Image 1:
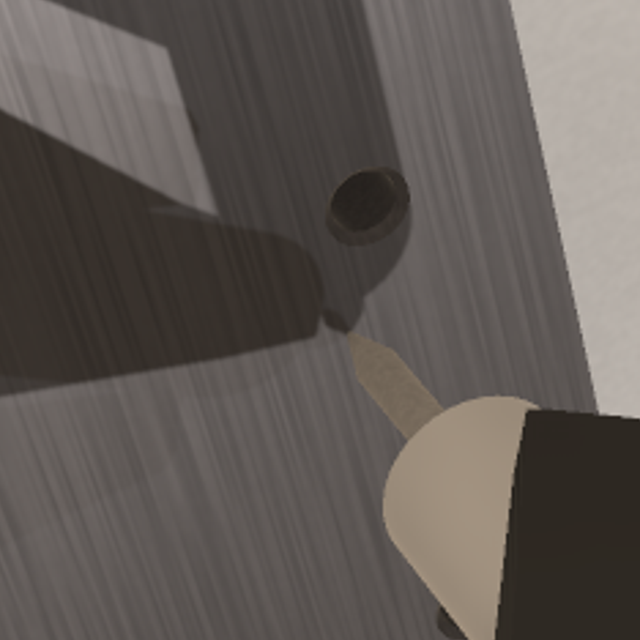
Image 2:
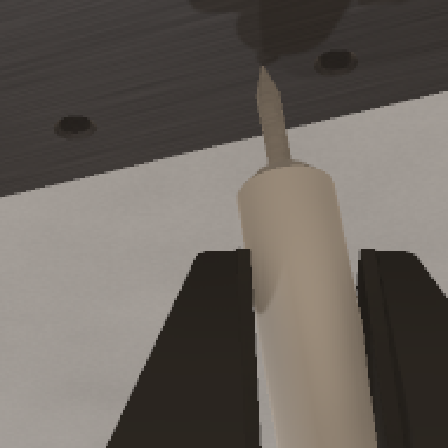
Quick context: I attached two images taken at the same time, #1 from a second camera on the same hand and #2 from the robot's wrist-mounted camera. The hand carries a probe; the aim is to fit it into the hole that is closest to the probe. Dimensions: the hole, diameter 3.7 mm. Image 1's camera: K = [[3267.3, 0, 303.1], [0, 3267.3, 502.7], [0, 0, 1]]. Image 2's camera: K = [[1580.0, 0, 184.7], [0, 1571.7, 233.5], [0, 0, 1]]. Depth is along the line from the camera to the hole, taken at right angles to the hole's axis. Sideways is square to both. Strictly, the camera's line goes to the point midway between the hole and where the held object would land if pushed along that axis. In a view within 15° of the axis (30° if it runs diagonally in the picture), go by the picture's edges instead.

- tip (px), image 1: (350, 334)
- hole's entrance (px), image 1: (367, 206)
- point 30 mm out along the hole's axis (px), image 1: (622, 537)
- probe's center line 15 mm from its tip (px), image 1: (467, 475)
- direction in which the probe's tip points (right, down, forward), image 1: [-0.38, -0.51, 0.77]
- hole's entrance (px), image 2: (335, 63)
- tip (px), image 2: (262, 67)
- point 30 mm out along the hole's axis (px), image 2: (365, 312)
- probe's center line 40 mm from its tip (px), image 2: (324, 409)
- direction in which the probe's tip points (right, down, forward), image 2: [-0.12, -0.86, 0.50]
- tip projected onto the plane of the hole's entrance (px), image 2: (262, 65)
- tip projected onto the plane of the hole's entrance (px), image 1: (349, 333)
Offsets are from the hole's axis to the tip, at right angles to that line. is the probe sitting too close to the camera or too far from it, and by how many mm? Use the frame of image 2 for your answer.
too close to the camera, 1.1 mm
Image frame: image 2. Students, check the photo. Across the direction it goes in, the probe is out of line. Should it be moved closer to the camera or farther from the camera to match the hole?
Farther
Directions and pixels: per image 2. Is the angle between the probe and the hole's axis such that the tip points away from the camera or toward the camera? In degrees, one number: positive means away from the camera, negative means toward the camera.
-1
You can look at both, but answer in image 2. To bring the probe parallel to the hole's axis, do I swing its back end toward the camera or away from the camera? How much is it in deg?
toward, 1°
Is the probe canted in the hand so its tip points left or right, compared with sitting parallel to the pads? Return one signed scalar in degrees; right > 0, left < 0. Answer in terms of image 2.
-7
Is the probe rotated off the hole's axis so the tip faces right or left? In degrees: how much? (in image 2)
left, 4°
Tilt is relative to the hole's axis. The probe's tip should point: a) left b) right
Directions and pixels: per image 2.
b
